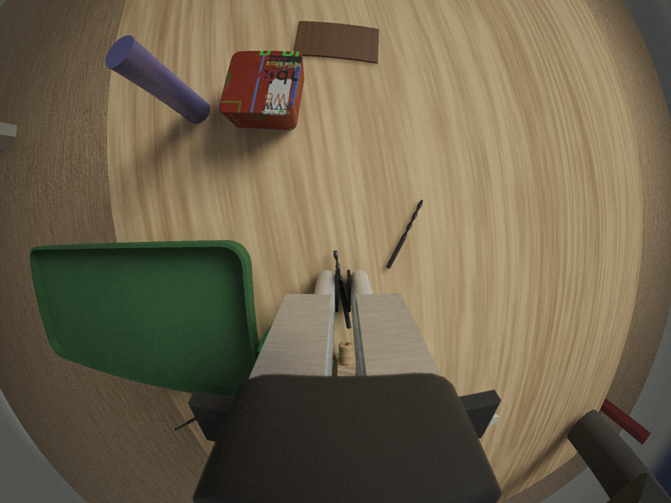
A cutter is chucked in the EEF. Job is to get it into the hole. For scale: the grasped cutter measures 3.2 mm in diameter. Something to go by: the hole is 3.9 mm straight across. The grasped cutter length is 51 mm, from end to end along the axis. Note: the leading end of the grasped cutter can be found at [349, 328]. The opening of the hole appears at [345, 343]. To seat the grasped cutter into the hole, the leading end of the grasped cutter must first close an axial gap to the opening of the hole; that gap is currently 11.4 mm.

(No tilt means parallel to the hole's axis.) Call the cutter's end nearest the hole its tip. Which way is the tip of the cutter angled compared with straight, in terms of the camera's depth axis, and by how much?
Toward the camera, 7°
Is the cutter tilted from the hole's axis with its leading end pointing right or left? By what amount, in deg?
right, 9°
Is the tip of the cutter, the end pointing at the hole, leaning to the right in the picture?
Yes
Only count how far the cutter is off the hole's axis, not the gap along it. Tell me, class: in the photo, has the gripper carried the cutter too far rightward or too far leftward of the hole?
It has carried it too far rightward.
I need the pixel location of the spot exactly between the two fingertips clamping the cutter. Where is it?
[342, 285]
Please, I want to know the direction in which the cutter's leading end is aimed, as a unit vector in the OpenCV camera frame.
[0.18, 0.98, 0.03]
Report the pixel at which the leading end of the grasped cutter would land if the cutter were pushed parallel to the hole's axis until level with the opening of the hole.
[349, 343]
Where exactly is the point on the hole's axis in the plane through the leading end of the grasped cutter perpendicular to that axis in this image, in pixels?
[345, 328]
